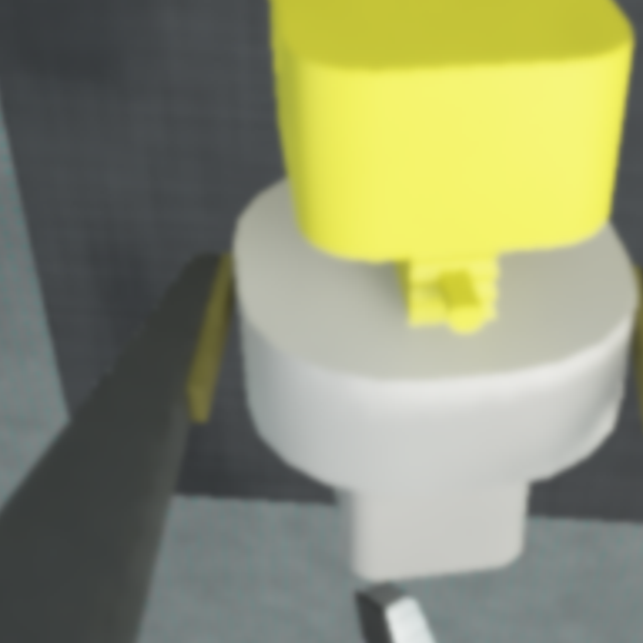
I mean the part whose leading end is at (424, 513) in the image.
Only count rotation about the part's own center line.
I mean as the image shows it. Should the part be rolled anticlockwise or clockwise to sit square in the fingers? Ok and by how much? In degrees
Clockwise, 11°

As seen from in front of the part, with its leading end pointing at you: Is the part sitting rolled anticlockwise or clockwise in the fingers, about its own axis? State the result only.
Clockwise

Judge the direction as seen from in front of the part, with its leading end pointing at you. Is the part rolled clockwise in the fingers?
Yes

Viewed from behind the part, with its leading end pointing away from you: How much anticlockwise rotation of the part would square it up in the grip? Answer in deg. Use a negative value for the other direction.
-11
